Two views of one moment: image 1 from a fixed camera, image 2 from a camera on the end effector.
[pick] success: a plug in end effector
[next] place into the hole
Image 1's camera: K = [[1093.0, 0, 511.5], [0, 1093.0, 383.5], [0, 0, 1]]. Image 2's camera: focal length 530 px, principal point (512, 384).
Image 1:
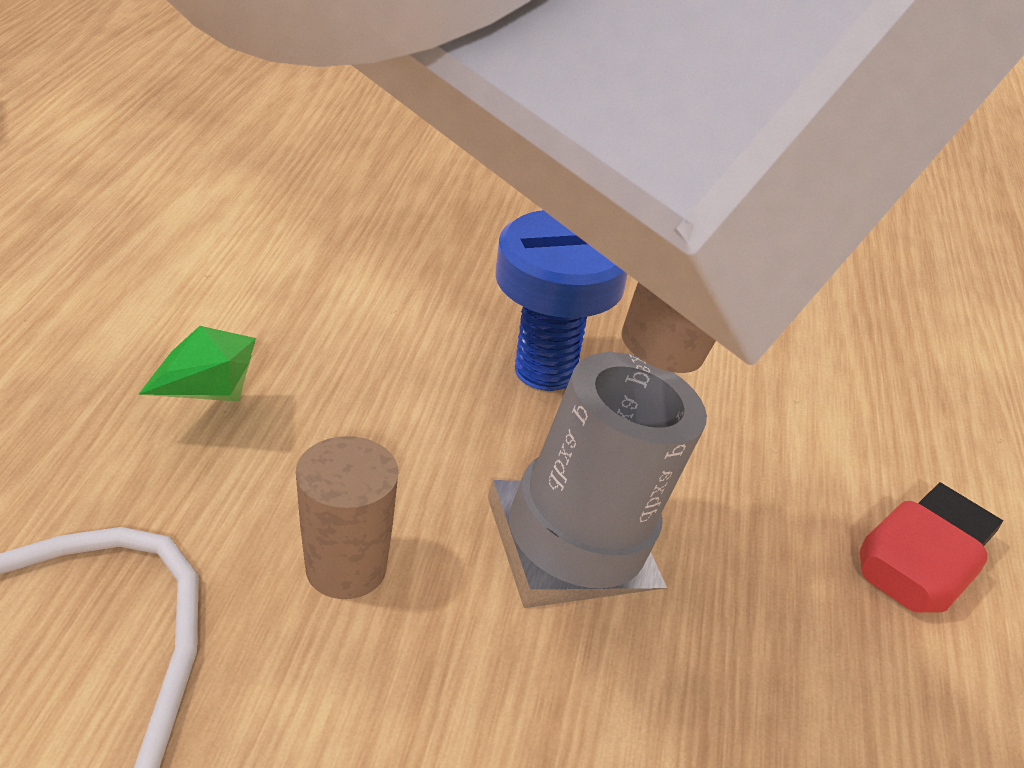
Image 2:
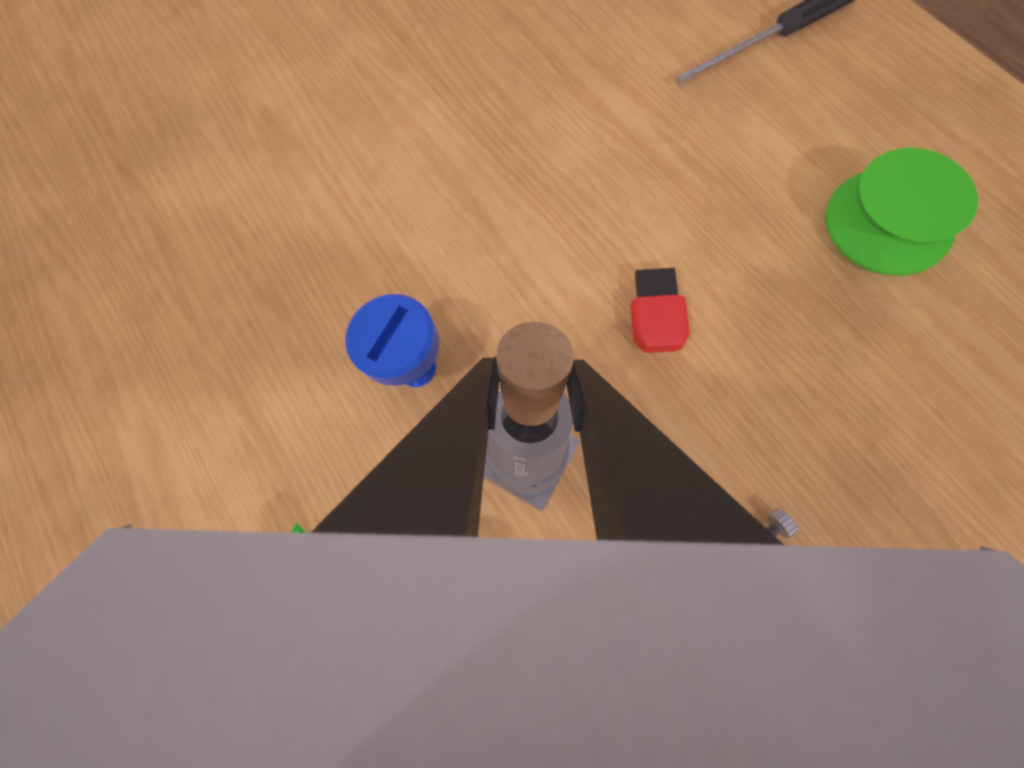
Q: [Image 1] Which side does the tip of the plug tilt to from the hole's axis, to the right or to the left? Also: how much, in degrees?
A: 0°
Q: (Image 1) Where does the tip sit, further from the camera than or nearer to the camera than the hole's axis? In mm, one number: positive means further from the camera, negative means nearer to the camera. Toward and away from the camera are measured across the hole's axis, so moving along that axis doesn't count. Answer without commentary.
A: 0
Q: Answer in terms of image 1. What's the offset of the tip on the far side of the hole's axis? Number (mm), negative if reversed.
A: 0
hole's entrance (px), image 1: (639, 396)
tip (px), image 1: (662, 345)
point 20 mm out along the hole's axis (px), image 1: (670, 328)
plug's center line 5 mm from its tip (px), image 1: (670, 327)
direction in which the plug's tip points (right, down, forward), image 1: [-0.28, 0.77, 0.58]
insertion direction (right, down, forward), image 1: [-0.28, 0.77, 0.58]
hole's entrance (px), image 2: (529, 415)
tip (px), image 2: (531, 399)
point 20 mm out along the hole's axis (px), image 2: (531, 394)
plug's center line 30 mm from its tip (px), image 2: (534, 360)
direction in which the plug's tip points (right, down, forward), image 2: [0.00, 0.43, 0.90]
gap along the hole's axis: 15 mm
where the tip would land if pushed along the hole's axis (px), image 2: (529, 415)
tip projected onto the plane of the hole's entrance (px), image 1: (639, 395)
